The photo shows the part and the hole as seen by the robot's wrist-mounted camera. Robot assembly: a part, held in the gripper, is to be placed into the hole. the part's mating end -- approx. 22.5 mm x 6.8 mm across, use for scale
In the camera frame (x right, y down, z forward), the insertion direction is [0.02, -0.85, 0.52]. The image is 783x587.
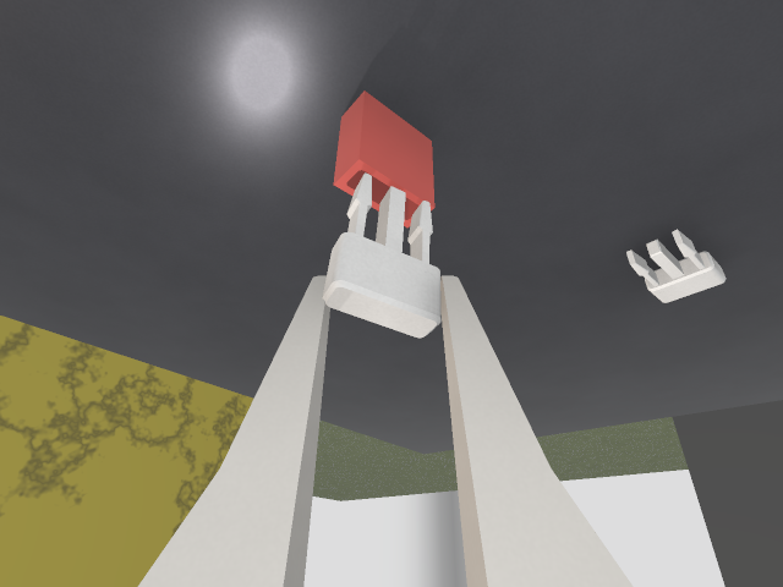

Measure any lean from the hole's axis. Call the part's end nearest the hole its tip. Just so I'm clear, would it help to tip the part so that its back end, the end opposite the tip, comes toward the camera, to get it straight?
No
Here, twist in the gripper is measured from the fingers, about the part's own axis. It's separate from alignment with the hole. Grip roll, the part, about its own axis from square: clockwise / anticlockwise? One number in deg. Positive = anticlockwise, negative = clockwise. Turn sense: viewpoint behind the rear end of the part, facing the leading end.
-26.9
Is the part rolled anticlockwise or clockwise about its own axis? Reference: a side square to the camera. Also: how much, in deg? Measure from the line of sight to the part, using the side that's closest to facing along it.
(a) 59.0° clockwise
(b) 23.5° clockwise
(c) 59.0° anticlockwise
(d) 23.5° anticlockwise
b
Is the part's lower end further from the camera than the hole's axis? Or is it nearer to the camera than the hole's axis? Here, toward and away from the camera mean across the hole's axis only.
Nearer
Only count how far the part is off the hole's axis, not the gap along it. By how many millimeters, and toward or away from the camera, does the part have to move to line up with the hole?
2 mm away from the camera.
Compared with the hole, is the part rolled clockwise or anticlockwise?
Anticlockwise
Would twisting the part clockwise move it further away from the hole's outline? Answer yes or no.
No
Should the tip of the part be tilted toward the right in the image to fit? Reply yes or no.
no
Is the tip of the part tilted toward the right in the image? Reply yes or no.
yes
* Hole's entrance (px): (385, 196)
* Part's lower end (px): (392, 196)
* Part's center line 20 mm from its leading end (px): (388, 248)
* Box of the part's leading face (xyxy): [354, 172, 430, 219]
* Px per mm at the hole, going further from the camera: 2.5
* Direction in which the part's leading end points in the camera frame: [0.07, -0.78, 0.62]
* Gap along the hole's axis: 2 mm
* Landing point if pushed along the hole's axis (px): (392, 191)
